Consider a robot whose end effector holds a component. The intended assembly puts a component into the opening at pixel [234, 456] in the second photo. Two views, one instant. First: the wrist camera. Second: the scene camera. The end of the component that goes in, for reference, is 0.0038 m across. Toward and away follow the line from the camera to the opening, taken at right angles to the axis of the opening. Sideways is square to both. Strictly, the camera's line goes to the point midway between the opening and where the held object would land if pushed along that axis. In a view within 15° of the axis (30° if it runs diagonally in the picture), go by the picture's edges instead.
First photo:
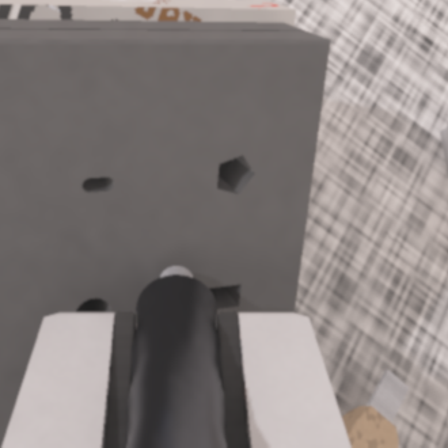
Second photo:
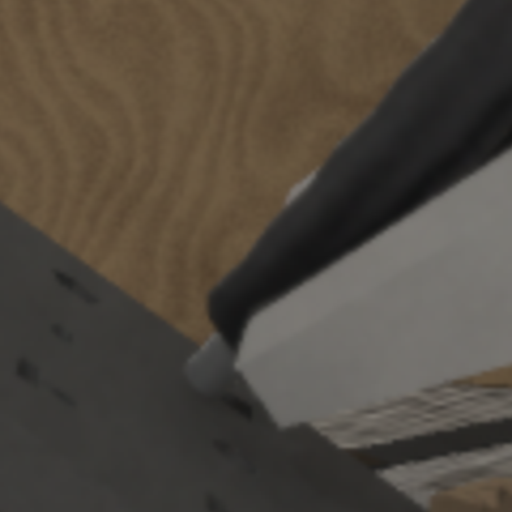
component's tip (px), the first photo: (176, 279)
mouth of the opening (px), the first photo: (93, 314)
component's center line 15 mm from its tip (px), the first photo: (176, 361)
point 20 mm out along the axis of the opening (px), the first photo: (145, 434)
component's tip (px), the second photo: (204, 380)
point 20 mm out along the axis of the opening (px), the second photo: (402, 243)
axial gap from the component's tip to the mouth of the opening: 1.4 mm
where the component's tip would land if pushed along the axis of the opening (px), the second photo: (193, 394)
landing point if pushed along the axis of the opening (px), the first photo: (172, 273)

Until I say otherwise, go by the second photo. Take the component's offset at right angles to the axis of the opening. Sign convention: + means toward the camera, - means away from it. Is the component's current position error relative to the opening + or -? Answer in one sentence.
The error is -.

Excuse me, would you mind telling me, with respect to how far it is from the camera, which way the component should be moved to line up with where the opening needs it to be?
Nearer the camera

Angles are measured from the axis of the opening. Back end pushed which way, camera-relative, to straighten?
Away from the camera.

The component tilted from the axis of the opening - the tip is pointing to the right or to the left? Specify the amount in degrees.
left, 3.9°

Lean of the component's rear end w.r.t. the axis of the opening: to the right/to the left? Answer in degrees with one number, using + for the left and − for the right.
-3.9
